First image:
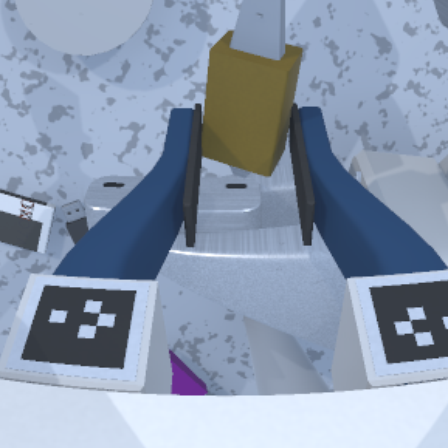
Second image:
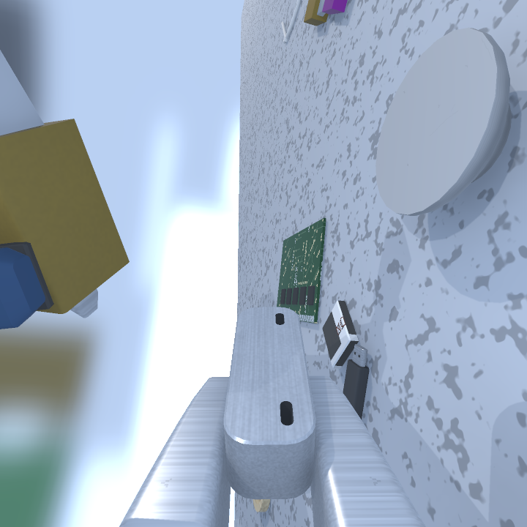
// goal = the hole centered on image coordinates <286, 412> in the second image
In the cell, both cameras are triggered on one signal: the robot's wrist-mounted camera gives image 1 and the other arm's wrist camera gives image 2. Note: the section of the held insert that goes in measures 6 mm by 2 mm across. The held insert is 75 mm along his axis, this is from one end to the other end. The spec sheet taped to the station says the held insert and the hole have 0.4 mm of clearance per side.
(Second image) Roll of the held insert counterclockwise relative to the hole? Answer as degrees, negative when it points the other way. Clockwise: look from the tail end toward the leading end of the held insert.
-20
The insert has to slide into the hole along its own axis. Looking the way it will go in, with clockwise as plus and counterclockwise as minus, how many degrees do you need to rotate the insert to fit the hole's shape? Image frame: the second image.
-20°
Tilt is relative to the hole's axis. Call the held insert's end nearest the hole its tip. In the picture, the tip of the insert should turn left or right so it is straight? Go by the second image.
left
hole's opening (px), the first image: (236, 186)
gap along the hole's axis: 25 mm
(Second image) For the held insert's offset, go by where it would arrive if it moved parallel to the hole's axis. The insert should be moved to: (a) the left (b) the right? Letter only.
b
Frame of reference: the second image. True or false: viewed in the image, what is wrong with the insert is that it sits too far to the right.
False
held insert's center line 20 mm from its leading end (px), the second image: (41, 211)
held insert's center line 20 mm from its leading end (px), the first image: (250, 100)
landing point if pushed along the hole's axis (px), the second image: (114, 418)
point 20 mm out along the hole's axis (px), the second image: (287, 332)
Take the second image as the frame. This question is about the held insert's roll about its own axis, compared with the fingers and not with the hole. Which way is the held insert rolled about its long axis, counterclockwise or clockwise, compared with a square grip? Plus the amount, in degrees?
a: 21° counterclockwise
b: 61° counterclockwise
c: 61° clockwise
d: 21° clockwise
d
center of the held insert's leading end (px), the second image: (90, 312)
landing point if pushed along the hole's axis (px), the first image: (240, 262)
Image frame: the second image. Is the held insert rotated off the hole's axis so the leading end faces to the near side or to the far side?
far side
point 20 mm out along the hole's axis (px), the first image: (235, 126)
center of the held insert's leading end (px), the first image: (239, 175)
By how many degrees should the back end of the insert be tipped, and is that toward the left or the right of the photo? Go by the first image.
7°, toward the left.
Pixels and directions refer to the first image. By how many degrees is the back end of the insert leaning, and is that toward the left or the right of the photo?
7°, toward the right.
